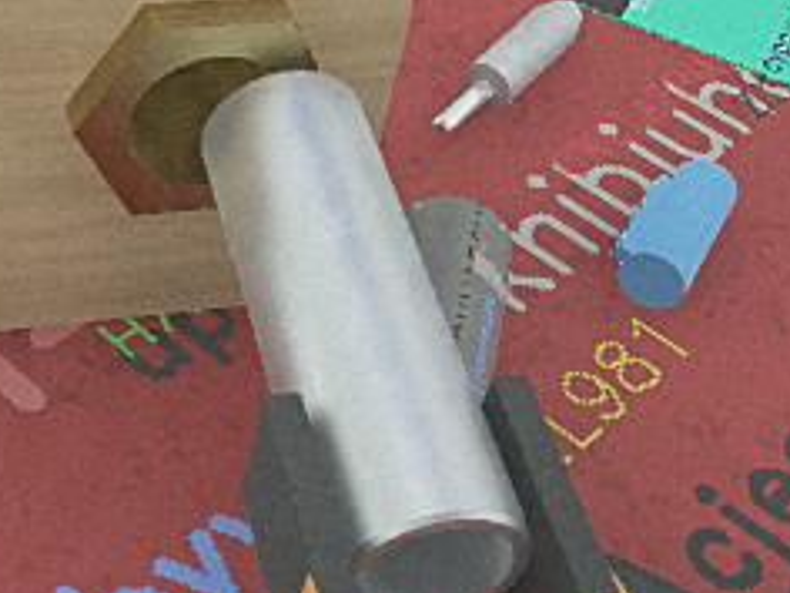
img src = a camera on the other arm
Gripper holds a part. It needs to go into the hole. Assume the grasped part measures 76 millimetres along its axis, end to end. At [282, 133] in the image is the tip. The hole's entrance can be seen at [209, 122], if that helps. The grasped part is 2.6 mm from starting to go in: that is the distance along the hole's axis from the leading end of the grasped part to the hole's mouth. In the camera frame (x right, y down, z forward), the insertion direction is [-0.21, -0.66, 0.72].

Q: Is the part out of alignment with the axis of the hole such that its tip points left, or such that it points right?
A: right
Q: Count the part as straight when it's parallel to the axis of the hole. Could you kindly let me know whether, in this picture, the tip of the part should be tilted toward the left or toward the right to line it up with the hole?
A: The tip should be tilted toward the left.
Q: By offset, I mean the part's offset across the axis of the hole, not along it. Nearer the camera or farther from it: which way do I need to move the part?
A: Nearer the camera.
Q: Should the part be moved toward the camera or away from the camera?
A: toward the camera
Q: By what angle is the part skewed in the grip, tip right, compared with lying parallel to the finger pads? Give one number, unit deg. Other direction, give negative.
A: 0
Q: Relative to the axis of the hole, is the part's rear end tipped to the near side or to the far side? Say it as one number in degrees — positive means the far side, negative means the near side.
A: 2
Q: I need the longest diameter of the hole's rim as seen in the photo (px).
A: 168 px
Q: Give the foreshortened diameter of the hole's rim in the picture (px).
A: 121 px
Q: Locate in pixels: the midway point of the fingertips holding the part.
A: [380, 432]
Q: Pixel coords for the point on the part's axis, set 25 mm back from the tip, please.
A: [324, 255]
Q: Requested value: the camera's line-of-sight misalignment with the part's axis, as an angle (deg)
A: 46°
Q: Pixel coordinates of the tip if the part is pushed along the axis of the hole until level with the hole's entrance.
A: [277, 122]
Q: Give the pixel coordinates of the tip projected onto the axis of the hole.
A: [213, 133]
